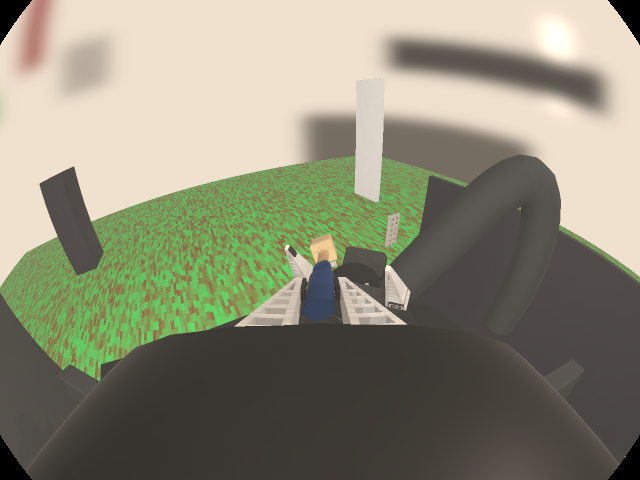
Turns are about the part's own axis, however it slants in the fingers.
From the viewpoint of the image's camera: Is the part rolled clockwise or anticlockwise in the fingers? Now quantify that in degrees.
20 degrees anticlockwise
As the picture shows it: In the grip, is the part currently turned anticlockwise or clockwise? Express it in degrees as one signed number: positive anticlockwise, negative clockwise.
20
